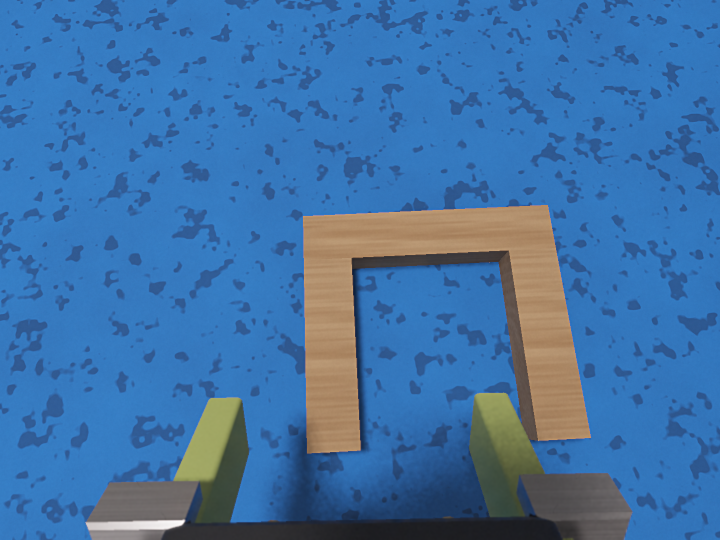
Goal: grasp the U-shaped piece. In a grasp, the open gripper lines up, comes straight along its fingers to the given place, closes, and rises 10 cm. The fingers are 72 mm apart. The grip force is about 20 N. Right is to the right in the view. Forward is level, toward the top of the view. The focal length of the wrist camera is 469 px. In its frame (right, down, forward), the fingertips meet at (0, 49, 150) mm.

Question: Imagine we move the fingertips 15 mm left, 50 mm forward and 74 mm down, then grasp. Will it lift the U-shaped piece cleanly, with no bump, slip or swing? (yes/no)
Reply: yes
